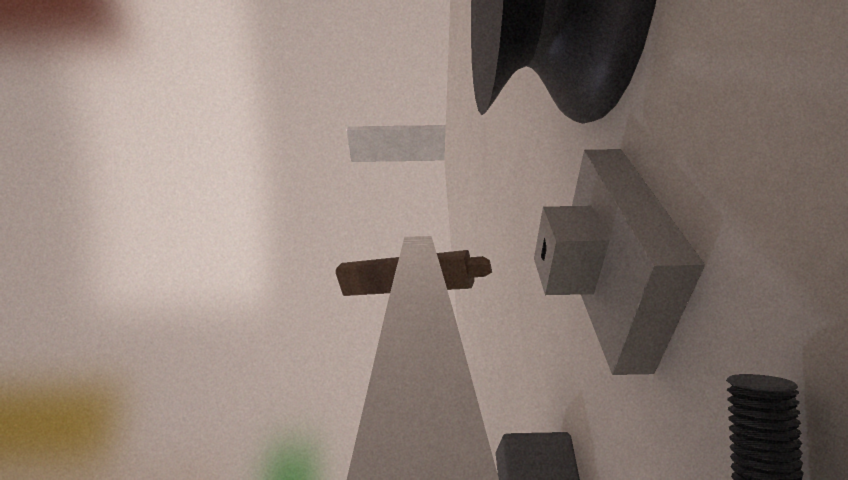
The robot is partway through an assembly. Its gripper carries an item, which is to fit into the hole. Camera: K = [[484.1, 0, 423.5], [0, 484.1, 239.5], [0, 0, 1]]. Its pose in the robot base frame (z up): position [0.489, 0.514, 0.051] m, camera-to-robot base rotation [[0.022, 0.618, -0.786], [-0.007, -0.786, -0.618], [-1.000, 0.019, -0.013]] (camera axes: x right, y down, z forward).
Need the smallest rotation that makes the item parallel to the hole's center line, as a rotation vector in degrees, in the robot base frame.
[-17, 14, 0]
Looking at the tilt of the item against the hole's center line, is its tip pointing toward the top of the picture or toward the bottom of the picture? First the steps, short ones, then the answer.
Tip at (490, 267)
30 mm back along its center line: (382, 276)
If it were straight, that would be at (370, 269)
The difference has a component of 7.6 px toward the bottom of the picture
At about 3.86 px/mm, that's 7.6 / 3.86 = 2.0 mm
Its rear end leans asin(2.0 / 30) = 4° that way, so its tip points toward the top of the picture
Answer: up
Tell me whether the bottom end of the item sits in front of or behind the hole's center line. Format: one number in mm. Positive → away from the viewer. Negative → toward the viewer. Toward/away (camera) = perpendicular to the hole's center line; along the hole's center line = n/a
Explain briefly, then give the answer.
Tip at (490, 267), hole at (544, 250)
Gap along the axis ≈ 12.1 mm
Pushed straight in, it lands at (538, 266)
Its miss has a component of 5.7 px away from the viewer
Scale that way ≈ 1.04 px/mm
Offset = 5.7 / 1.04 = 5.5 mm
Answer: 5.5
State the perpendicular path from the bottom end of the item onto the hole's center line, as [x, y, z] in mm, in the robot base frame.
[1.6, 6.4, 0.0]
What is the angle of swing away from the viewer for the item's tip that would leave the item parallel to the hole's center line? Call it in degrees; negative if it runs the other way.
21
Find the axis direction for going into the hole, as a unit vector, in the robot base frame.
[0.00, 0.00, -1.00]
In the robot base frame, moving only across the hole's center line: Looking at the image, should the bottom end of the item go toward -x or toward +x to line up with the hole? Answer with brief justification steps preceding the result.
Move toward the bottom of the picture ≈ -3.8 mm, along [0.65, -0.76, 0.00]
Move away from the viewer ≈ -5.4 mm, along [-0.76, -0.65, 0.00]
x: -3.8 × 0.65 + -5.4 × -0.76 = 1.6 mm
Answer: +x
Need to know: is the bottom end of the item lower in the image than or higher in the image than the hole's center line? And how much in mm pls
3.8 mm lower
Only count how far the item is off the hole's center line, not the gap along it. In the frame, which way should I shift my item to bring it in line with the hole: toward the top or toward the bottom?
top
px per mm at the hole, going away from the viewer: 1.1
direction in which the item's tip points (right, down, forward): [0.93, -0.10, -0.35]
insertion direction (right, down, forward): [1.00, -0.02, 0.01]
